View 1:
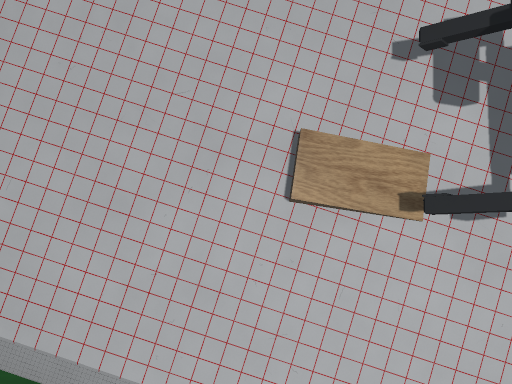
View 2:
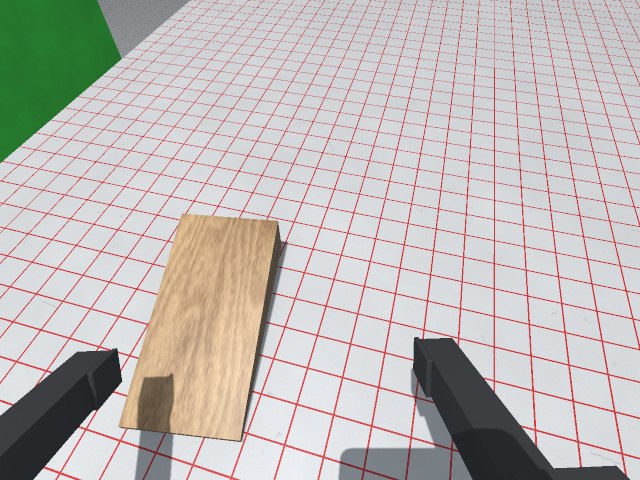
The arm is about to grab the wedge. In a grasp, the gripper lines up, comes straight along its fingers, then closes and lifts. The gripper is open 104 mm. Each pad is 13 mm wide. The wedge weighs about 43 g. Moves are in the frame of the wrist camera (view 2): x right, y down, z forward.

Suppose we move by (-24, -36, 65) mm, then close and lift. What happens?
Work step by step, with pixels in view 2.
Open fingertips: (138, 255) and (337, 248)
Their height above the table: 16 mm
Way in: clear.
The fingers overlap it by 11 mm from their tips.
Width at the pads: 55 mm
Once gripped, the pads press on it about 10° from head-on.
Weight: about 43 g
Center of mass: (217, 293)
The pads can hold that.
Answer: It's held firmly, and lifts cleanly.

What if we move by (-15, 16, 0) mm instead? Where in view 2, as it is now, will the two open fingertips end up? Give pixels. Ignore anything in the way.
(77, 409) and (370, 398)

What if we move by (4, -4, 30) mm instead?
(164, 332) and (405, 323)

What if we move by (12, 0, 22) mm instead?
(177, 347) and (430, 338)

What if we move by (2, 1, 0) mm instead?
(126, 367) and (419, 356)

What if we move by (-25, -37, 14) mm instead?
(74, 258) and (341, 249)

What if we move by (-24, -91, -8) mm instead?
(34, 98) and (347, 90)

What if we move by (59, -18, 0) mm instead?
(288, 313) and (579, 303)
